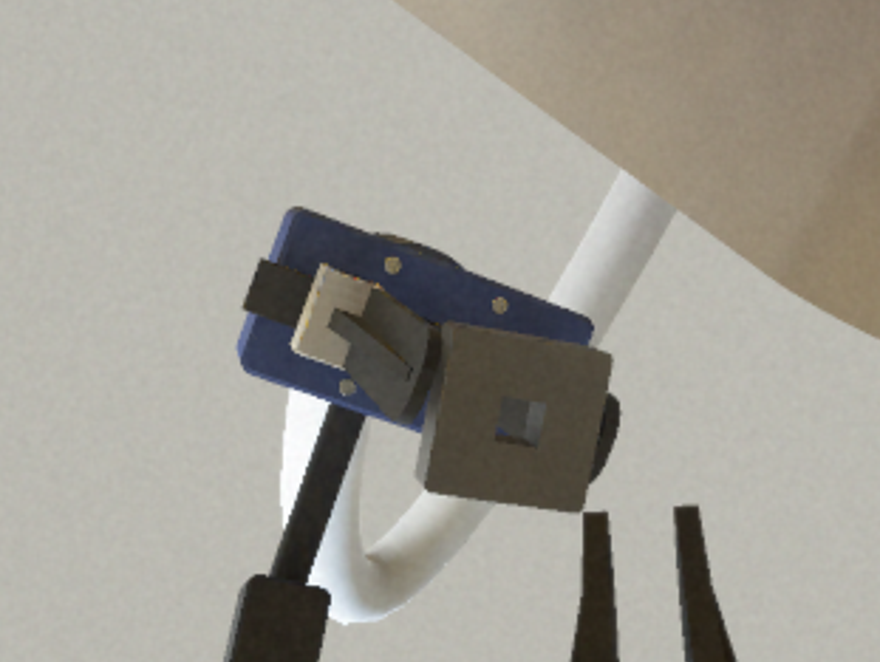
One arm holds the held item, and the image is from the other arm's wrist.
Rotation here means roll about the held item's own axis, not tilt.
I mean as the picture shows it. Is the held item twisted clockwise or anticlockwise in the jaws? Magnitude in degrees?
10 degrees anticlockwise

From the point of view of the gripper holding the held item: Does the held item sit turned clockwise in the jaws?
yes

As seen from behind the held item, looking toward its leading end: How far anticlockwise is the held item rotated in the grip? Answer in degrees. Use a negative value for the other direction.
-10

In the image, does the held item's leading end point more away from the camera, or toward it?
toward
